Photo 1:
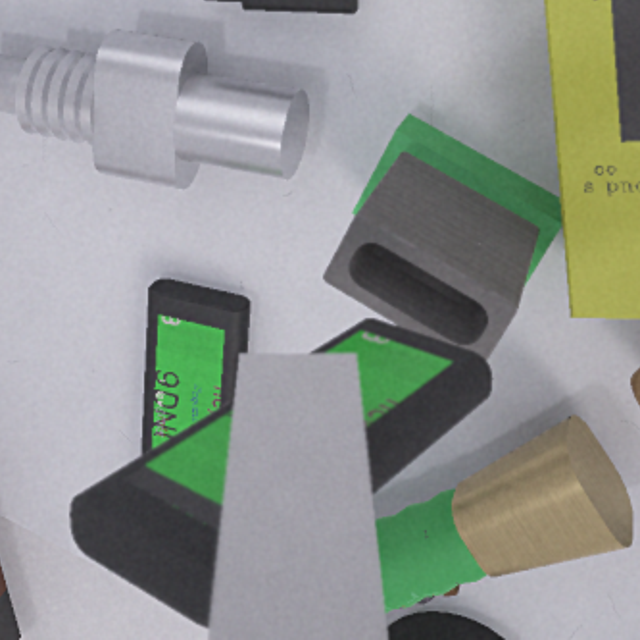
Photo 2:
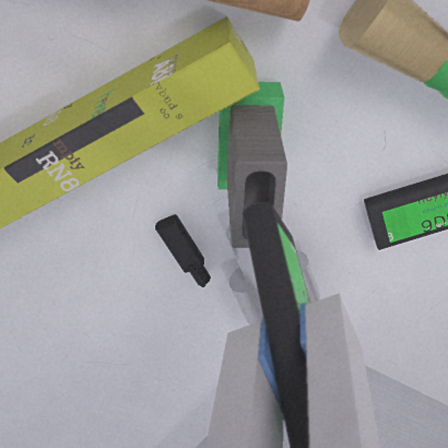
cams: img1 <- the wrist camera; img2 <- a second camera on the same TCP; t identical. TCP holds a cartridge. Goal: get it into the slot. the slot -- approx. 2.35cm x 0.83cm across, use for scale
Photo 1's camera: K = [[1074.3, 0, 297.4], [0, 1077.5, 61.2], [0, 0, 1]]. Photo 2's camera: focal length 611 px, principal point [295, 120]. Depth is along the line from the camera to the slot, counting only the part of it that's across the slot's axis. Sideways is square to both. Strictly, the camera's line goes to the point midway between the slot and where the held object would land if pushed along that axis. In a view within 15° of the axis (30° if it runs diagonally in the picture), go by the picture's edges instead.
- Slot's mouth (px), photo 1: [417, 293]
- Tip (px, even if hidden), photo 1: [423, 357]
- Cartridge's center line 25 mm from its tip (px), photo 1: [319, 431]
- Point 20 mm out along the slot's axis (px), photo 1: [387, 353]
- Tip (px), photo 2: [268, 225]
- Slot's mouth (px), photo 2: [258, 207]
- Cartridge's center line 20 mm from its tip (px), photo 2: [285, 298]
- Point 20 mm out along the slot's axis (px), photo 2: [265, 256]
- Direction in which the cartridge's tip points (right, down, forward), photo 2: [-0.23, -0.73, 0.65]
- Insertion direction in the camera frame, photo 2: [-0.13, -0.47, 0.87]
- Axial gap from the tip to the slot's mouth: 14 mm
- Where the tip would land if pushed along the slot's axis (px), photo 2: [263, 192]
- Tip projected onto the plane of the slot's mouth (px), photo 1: [441, 314]

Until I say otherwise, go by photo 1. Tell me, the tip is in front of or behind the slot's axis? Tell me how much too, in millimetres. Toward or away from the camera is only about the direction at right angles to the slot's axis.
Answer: 1 mm behind

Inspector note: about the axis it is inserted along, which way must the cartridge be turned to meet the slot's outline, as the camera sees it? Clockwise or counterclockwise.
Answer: clockwise

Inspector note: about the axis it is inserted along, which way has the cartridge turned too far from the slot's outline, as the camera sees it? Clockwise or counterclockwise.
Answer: counterclockwise

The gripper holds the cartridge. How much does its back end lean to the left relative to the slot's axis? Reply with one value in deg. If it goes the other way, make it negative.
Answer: 19

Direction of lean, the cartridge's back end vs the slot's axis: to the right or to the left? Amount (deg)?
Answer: 19° left
